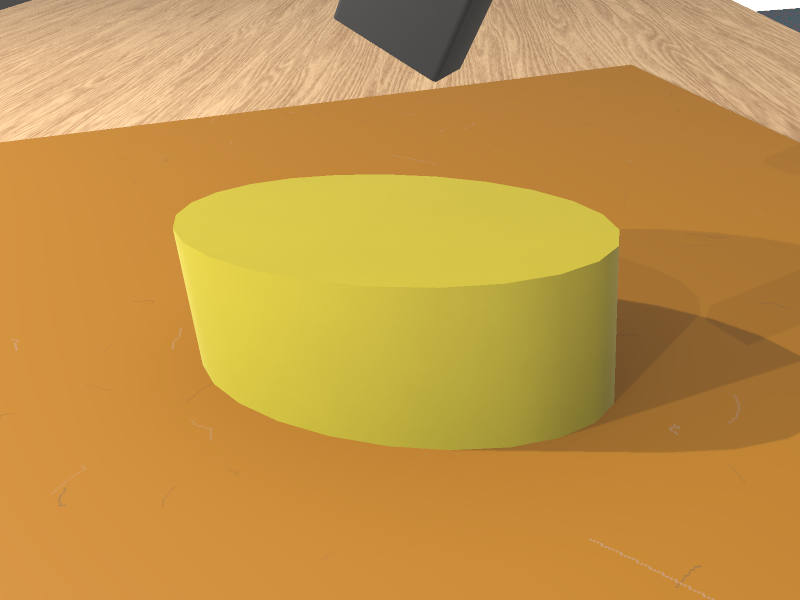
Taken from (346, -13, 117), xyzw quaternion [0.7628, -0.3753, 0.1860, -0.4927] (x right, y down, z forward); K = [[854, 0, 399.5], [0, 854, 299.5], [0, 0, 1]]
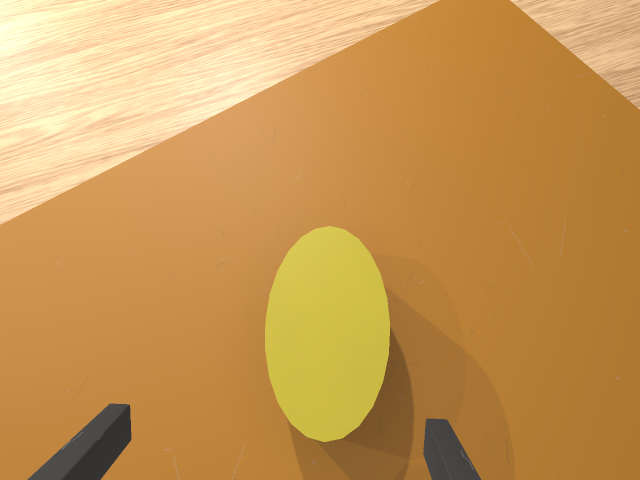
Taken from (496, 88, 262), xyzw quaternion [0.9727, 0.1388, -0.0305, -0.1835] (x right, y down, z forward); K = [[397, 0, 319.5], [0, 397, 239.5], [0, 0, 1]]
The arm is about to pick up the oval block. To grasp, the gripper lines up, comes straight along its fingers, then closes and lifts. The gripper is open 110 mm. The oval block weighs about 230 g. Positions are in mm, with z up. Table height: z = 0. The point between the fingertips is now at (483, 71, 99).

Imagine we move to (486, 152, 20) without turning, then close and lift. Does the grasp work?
Yes.

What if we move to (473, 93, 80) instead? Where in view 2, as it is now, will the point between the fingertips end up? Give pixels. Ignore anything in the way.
(274, 367)

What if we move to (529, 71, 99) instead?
(397, 469)
